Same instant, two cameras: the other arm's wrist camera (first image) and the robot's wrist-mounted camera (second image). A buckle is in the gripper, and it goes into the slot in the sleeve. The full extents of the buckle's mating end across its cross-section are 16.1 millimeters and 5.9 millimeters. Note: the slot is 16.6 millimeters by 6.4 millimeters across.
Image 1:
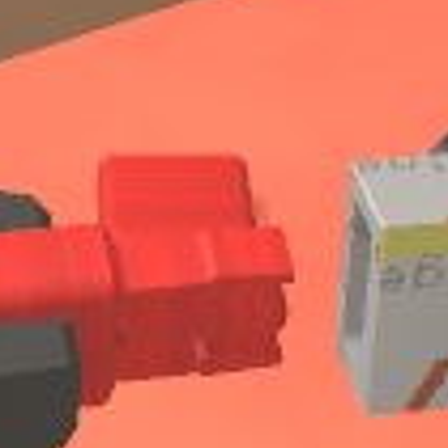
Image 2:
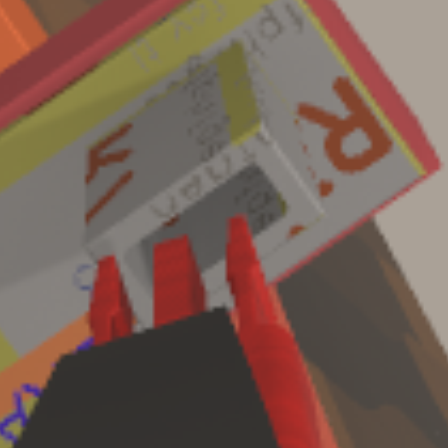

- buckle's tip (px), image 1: [282, 296]
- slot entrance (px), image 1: [356, 289]
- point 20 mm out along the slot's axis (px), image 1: [149, 306]
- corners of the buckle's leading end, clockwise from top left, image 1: [282, 224], [295, 273], [281, 366], [269, 318]
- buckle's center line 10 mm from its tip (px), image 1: [178, 307]
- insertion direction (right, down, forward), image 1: [0.98, -0.08, 0.18]
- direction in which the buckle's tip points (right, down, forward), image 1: [0.98, -0.10, 0.15]
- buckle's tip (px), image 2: [180, 265]
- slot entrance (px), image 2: [205, 232]
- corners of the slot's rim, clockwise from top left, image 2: [119, 255], [255, 159], [291, 210], [156, 306]
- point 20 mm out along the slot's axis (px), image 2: [224, 376]
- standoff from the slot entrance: 7 mm
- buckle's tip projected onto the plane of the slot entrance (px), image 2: [176, 224]
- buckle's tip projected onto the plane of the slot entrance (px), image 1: [348, 290]

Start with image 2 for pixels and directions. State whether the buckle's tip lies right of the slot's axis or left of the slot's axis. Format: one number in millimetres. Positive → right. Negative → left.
-3

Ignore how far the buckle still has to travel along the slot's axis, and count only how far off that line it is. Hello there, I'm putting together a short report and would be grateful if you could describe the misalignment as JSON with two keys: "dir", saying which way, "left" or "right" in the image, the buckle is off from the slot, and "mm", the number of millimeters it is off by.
{"dir": "left", "mm": 3}

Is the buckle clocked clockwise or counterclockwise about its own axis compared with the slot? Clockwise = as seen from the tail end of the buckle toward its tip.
clockwise

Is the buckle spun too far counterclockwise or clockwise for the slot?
Clockwise

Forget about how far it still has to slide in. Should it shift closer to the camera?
No

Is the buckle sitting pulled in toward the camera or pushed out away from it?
Pulled in toward the camera, 1 mm.

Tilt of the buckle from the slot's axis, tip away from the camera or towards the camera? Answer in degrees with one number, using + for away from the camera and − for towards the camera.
0

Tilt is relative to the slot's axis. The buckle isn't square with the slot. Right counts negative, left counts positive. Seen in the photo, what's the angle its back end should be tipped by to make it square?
-2°

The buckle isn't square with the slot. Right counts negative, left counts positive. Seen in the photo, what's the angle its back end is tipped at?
2°

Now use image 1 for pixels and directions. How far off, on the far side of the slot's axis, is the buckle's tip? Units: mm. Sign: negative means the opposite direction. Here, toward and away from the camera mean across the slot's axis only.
3

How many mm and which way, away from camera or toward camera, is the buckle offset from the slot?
3 mm away from the camera.
